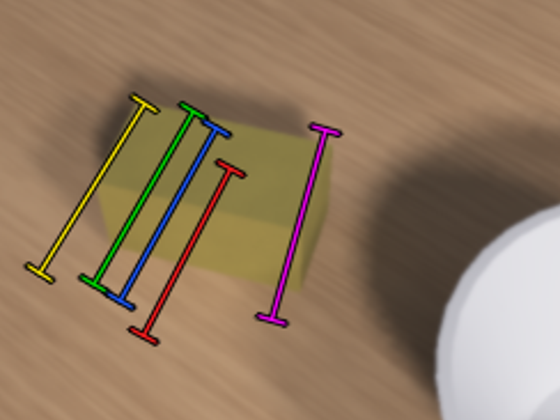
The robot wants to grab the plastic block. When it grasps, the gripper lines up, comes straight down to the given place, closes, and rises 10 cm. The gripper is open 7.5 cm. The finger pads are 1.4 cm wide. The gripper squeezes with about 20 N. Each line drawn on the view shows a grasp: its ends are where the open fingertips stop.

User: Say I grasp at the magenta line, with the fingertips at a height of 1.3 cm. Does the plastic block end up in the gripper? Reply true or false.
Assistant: true
